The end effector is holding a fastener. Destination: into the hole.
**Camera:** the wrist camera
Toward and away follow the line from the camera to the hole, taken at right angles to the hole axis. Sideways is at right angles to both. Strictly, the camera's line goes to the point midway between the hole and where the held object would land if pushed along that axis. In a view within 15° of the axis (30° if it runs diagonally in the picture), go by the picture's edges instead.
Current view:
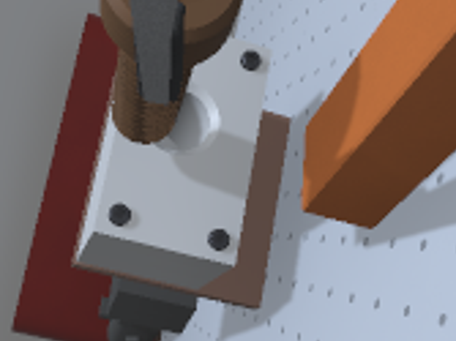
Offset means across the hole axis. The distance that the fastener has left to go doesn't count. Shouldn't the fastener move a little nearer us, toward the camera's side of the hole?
No

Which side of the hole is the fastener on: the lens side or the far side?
the lens side

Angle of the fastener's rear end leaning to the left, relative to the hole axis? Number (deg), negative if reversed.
6

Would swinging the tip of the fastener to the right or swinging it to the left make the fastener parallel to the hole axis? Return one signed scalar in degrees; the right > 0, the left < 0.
-6
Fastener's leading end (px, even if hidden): (144, 115)
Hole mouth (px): (180, 117)
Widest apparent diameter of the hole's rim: 66 px
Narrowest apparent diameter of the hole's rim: 60 px
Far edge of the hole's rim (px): (195, 91)
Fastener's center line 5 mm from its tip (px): (145, 106)
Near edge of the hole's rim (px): (165, 143)
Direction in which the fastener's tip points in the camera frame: [-0.12, 0.23, 0.97]
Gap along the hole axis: 10.2 mm
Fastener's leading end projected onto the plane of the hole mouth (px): (136, 130)
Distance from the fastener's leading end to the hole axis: 12.5 mm
